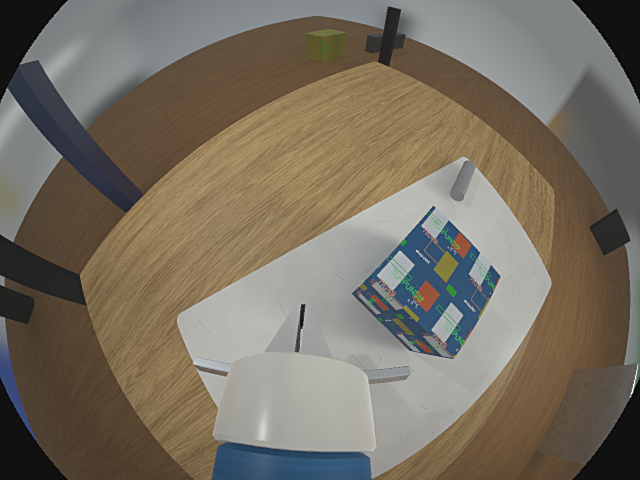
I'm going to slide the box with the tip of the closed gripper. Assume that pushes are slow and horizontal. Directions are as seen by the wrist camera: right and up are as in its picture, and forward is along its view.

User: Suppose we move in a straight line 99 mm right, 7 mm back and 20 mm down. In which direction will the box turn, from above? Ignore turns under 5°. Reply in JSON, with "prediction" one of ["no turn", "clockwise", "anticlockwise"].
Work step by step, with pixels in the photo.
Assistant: The push goes from (303, 308) to (432, 329).
In the photo, it goes mostly right.
The center of mass is at (423, 287). Projected to the push's height, it's at (432, 284).
The push's line passes below the center of mass.
Pushing right, below the center of mass, turns it counterclockwise.
Answer: {"prediction": "anticlockwise"}
